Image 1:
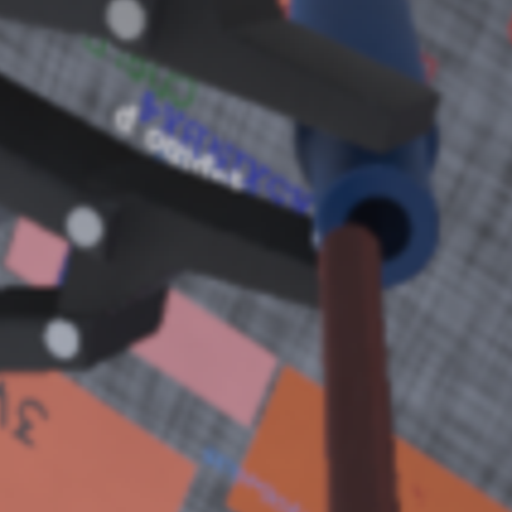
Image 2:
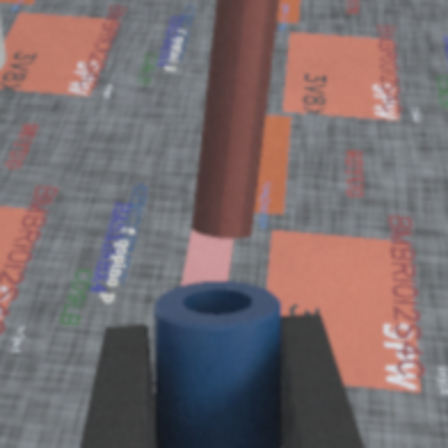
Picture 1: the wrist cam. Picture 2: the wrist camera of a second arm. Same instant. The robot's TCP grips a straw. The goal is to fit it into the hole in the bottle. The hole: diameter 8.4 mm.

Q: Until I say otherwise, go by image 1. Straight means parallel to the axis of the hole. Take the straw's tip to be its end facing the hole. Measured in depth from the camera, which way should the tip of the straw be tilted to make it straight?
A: Away from the camera
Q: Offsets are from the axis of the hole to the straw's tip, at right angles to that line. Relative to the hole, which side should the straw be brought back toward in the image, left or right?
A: Right
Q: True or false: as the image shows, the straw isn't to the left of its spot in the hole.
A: False
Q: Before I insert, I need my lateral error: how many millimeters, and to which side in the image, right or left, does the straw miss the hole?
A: 3.6 mm, left
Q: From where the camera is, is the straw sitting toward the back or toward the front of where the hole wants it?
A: front
